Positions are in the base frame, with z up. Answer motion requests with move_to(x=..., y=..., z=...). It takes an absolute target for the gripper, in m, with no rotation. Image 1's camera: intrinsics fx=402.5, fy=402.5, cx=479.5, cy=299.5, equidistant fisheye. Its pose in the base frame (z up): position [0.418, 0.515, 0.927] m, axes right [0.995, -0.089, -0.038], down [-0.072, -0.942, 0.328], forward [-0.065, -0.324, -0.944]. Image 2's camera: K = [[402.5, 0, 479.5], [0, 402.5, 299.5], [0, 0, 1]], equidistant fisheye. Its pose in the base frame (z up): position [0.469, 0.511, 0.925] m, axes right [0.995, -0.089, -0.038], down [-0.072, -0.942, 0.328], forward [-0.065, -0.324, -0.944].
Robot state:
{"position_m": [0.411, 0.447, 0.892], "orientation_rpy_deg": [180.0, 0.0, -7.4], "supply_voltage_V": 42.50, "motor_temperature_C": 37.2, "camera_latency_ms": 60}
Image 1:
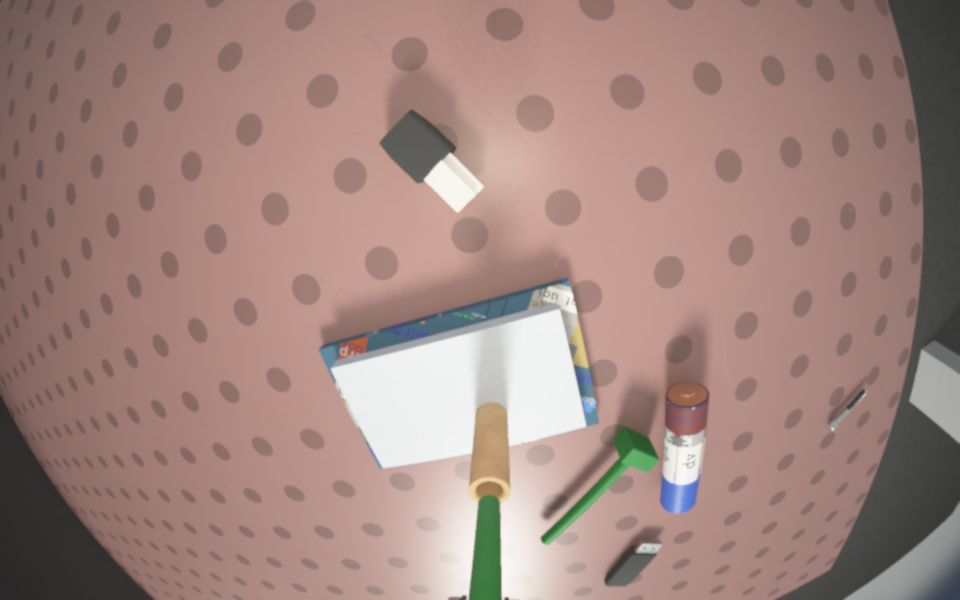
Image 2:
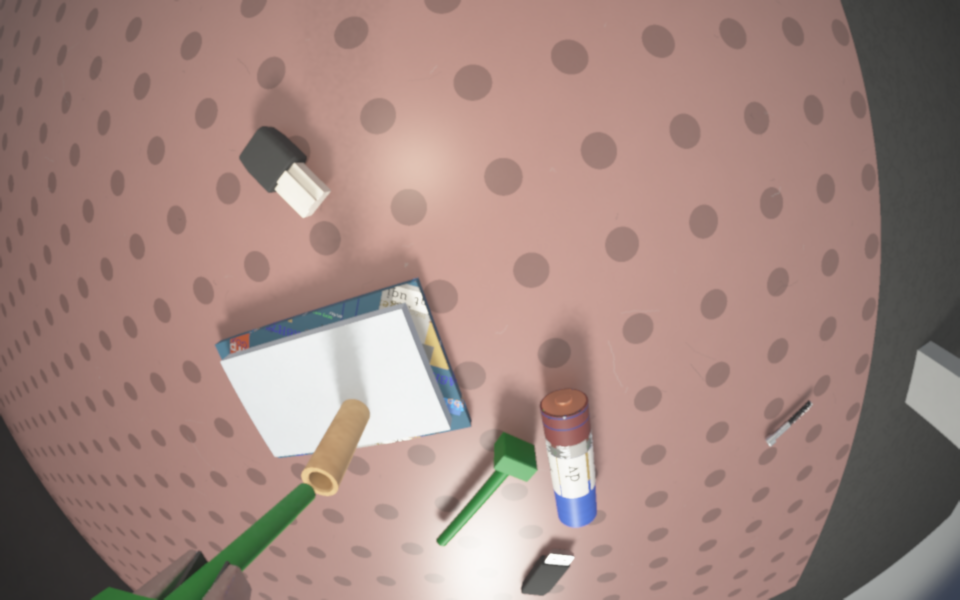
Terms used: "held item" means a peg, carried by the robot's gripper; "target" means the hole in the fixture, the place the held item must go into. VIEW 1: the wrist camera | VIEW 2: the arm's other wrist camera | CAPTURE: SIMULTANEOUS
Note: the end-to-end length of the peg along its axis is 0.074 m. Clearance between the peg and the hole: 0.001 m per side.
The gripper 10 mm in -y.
move_to(x=0.411, y=0.437, z=0.892)

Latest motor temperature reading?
37.2 C

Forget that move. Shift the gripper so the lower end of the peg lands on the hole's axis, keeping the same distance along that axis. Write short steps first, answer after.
Now at [0.411, 0.447, 0.892]
Move by [0.000, -0.004, 0.000]
x: 0.411 + 0.000 = 0.411
y: 0.447 - 0.004 = 0.443
z: 0.892 + 0.000 = 0.892
Answer: move_to(x=0.411, y=0.443, z=0.892)
